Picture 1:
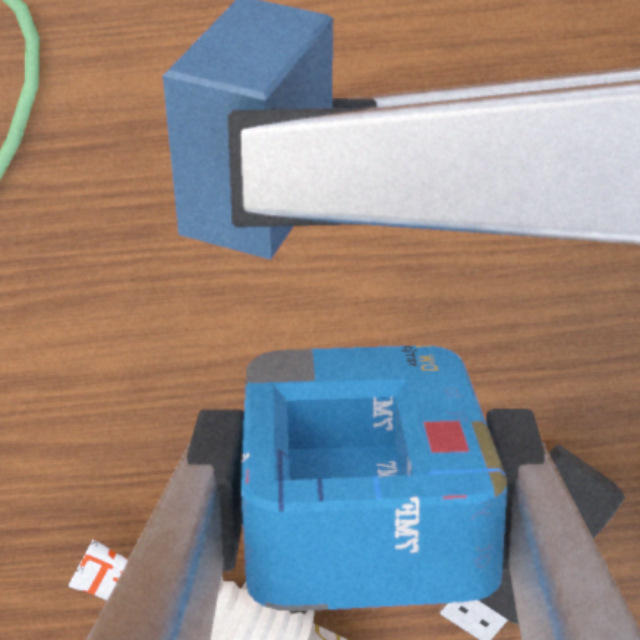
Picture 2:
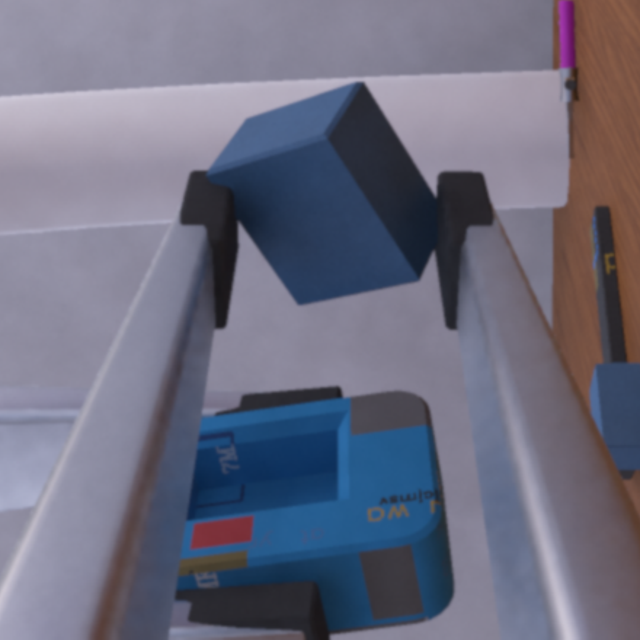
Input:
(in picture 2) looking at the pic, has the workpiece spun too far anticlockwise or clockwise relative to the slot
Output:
clockwise

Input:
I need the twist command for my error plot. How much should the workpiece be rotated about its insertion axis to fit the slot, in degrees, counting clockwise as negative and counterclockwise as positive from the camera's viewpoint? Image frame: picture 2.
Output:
24.6°

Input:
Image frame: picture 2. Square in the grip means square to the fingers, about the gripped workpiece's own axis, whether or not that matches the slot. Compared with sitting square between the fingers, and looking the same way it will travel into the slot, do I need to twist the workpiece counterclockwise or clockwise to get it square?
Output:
counterclockwise

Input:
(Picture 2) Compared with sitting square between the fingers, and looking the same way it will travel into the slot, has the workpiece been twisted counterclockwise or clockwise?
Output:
clockwise

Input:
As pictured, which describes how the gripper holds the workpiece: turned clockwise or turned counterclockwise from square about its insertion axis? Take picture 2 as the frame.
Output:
It's held turned clockwise from square.

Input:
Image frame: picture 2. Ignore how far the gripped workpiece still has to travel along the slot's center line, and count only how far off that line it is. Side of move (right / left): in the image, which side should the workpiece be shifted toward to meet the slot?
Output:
Left

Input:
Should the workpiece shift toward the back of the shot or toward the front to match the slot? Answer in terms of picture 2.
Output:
Toward the front

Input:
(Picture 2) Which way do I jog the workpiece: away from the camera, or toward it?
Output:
toward

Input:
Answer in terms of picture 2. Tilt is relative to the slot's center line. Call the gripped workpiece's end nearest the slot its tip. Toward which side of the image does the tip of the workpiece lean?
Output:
Right

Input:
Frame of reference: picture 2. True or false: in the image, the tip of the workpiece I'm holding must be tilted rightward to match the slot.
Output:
False

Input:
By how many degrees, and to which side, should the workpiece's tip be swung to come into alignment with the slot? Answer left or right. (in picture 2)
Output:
20.2 degrees, left
